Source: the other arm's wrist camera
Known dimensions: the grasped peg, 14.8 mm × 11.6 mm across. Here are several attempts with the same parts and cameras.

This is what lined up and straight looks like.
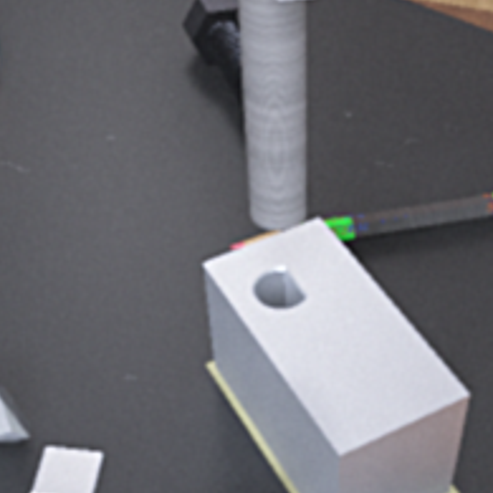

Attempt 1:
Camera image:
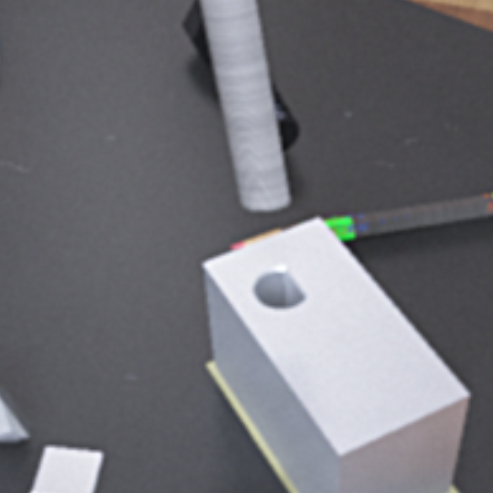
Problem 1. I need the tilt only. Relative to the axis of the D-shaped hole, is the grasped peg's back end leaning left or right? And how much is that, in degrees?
Left, 8°
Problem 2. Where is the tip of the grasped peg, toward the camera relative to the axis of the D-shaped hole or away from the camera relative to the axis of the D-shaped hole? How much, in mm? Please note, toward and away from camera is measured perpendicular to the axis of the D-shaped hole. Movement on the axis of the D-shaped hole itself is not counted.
Away, 4.4 mm
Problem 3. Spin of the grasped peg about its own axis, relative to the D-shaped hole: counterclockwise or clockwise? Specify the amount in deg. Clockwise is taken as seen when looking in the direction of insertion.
Clockwise, 16°
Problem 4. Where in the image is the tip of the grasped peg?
(269, 199)
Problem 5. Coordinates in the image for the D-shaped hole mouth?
(281, 288)
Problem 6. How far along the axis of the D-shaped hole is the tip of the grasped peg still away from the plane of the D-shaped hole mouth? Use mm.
28.0 mm

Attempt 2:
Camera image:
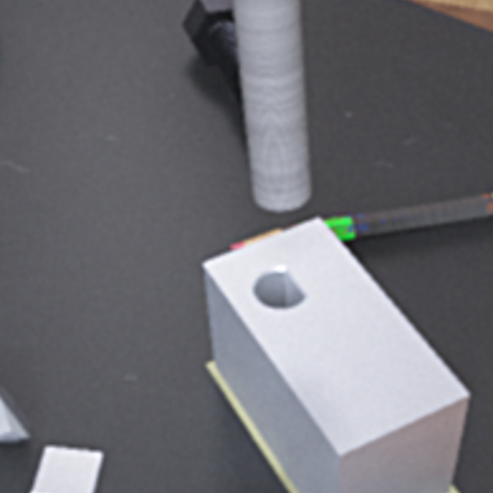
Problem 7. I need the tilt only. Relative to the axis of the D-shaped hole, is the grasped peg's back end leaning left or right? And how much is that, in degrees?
Left, 3°
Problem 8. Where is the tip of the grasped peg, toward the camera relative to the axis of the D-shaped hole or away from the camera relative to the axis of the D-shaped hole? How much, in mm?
Away, 5.0 mm
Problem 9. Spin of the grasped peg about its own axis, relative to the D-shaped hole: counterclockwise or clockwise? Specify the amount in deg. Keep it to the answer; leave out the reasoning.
Counterclockwise, 22°
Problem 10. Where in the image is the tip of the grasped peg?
(282, 195)
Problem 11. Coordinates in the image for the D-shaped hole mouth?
(281, 288)
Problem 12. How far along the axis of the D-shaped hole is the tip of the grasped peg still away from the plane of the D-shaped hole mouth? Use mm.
28.5 mm

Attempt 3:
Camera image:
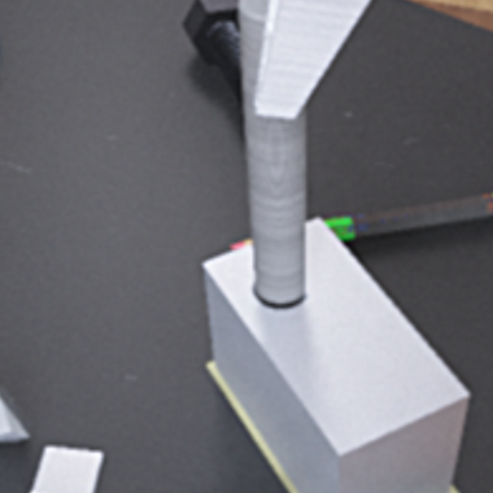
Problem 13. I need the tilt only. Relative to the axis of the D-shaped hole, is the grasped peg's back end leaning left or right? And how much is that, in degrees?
0°
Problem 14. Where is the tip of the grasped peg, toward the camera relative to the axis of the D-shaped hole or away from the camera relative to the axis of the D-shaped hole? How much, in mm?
Away, 0.1 mm
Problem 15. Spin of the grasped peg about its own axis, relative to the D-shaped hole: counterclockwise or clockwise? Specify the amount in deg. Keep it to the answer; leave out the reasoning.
0°
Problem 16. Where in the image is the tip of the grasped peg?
(281, 285)
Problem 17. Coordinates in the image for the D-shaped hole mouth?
(281, 288)
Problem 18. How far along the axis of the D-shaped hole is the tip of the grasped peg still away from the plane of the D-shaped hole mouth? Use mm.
1.0 mm

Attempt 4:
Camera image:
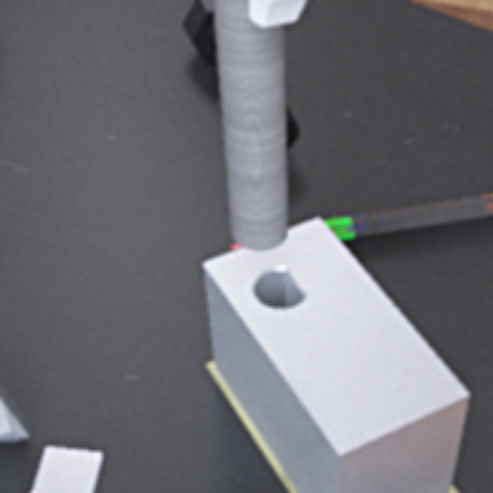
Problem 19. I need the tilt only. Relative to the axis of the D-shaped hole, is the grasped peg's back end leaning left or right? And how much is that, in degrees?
0°
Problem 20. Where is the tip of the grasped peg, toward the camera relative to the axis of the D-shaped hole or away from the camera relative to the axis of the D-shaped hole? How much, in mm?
Toward, 2.6 mm
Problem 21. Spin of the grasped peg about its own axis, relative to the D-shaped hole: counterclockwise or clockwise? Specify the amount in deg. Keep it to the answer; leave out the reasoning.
Counterclockwise, 8°
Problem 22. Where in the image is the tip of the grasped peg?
(260, 233)
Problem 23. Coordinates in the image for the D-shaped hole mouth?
(281, 288)
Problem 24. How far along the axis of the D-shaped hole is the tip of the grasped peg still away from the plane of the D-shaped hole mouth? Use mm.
22.9 mm

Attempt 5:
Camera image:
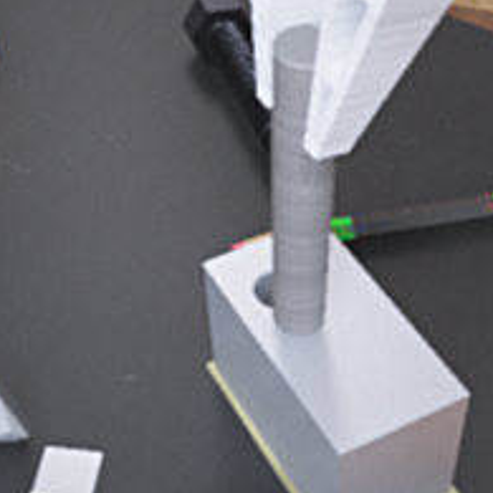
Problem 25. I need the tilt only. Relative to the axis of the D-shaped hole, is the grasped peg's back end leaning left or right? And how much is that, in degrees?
Right, 1°
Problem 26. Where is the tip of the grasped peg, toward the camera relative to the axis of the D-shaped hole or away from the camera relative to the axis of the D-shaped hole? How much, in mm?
Toward, 10.9 mm
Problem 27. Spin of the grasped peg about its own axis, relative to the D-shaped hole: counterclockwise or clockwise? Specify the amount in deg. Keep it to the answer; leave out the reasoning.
0°
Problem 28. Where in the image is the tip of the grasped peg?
(299, 315)
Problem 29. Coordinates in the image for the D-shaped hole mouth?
(281, 288)
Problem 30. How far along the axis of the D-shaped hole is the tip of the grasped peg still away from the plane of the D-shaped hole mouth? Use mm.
0.5 mm

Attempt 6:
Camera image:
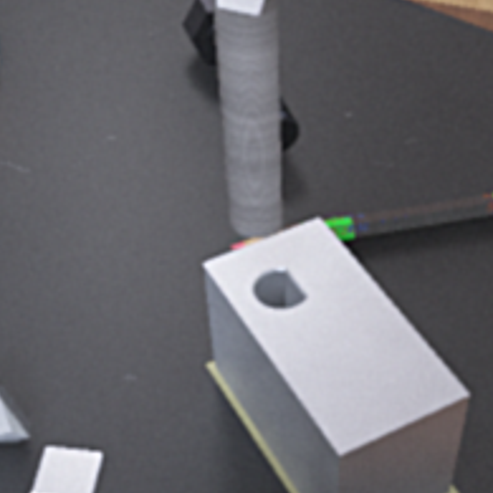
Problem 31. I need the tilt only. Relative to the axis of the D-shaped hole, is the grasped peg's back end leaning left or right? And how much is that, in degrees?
0°
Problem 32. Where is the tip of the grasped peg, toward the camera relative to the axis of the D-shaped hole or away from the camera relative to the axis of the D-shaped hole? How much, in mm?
Toward, 2.0 mm
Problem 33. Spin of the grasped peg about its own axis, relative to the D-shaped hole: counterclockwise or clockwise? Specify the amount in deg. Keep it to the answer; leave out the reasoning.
Clockwise, 12°
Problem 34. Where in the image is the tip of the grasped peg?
(259, 220)
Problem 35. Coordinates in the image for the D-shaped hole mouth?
(281, 288)
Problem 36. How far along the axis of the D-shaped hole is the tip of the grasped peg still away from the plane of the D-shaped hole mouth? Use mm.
26.6 mm

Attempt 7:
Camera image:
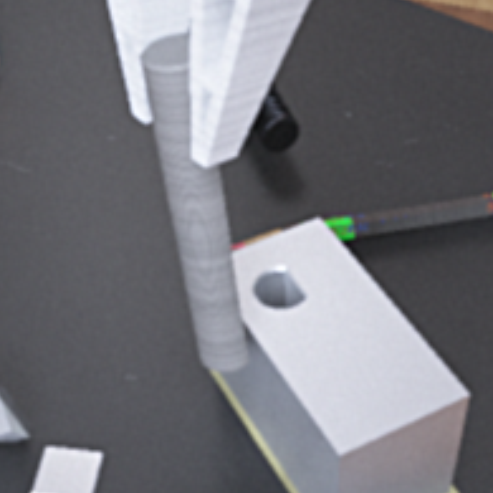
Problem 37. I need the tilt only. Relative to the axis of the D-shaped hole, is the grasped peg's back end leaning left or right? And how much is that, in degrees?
Left, 4°
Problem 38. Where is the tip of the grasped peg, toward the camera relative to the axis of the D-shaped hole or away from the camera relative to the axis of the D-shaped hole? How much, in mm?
Toward, 23.4 mm
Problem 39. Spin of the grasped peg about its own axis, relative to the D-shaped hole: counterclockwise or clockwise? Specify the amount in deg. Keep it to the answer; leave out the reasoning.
Clockwise, 13°
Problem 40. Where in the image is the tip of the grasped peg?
(228, 353)
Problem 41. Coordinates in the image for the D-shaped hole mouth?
(281, 288)
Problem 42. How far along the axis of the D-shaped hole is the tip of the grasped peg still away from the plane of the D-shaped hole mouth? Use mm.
0.9 mm
